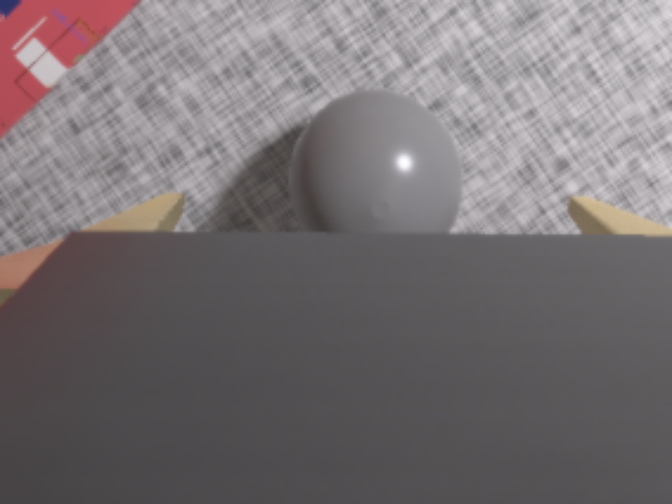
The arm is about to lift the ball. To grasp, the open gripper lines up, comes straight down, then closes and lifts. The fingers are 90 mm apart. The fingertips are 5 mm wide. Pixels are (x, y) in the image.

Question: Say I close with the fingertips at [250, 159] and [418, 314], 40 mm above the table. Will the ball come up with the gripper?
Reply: No
